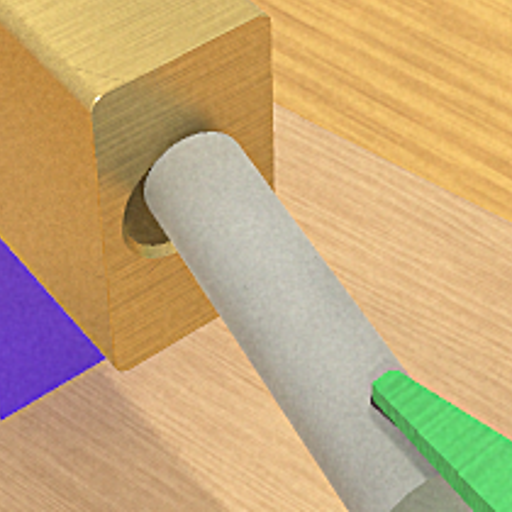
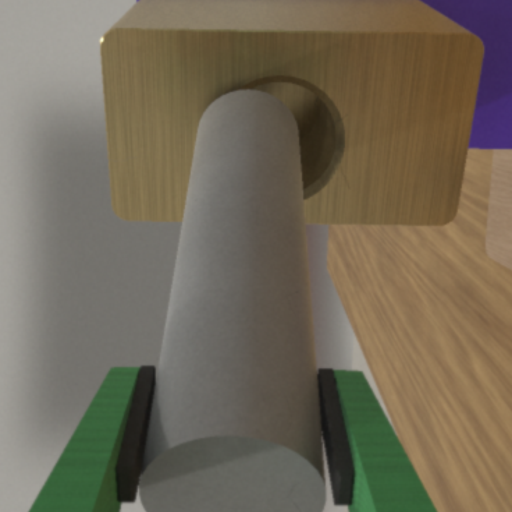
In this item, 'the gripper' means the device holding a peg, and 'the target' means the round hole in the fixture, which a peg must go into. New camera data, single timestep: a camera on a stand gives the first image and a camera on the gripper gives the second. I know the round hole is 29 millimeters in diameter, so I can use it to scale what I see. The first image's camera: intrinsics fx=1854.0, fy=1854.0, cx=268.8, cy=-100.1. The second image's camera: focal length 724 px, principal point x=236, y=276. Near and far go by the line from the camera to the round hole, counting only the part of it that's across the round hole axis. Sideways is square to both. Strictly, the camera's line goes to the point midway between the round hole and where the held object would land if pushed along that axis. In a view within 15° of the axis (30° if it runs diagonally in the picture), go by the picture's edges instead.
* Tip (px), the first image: x=193, y=176
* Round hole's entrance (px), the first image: x=182, y=197
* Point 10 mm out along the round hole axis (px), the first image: x=208, y=223
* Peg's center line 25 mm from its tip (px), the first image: x=244, y=248
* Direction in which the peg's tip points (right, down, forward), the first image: [-0.46, -0.51, 0.72]
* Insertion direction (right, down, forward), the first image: [-0.61, -0.47, 0.64]
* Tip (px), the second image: x=247, y=137
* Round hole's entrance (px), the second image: x=278, y=143
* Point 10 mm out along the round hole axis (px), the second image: x=279, y=156
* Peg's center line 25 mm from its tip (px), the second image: x=245, y=191
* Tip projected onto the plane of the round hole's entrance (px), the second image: x=247, y=134
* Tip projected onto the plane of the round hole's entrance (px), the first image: x=188, y=170
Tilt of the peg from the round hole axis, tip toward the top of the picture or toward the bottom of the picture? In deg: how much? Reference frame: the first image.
8° up
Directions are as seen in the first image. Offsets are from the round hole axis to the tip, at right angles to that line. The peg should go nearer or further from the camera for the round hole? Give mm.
Further, 5.7 mm.
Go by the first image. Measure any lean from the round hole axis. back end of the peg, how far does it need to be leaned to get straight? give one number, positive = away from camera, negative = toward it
+6°
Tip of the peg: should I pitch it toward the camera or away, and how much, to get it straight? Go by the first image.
Toward, 6°
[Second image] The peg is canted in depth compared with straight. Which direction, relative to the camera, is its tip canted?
Toward the camera
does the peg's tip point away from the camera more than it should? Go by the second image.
no
